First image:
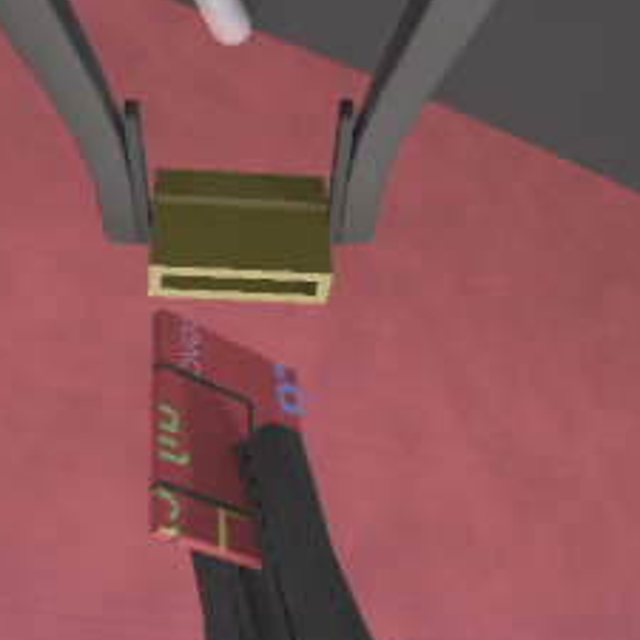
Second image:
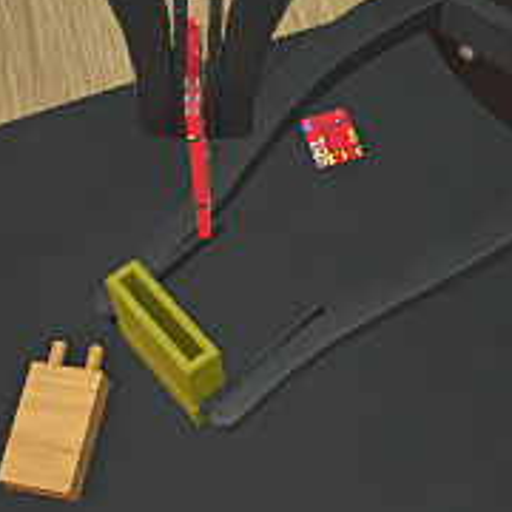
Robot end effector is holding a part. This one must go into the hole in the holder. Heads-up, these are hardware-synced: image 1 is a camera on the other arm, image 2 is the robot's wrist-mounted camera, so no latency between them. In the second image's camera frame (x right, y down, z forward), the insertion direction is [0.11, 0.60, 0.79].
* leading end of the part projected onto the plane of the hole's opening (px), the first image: [227, 216]
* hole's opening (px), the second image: [160, 314]
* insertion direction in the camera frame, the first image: [-0.01, -0.83, 0.56]
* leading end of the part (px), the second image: [204, 188]
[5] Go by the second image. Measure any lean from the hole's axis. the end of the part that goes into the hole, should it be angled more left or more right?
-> right
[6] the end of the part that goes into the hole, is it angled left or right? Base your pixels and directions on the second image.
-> left
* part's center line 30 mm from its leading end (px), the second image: [193, 71]
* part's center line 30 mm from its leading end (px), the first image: [234, 543]
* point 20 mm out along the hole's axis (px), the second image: [145, 255]
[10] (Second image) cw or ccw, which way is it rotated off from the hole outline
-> cw
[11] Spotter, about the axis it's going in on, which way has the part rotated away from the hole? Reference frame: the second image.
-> Clockwise
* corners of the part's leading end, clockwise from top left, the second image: [199, 143], [209, 142], [210, 238], [199, 238]
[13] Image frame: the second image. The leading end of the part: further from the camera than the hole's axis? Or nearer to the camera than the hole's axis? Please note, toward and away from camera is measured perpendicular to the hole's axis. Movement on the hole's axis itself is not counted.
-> further
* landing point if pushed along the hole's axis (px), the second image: [216, 262]
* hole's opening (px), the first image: [239, 285]
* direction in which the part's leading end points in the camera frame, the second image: [0.07, 0.60, 0.80]
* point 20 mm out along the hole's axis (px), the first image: [240, 388]
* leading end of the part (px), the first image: [227, 344]
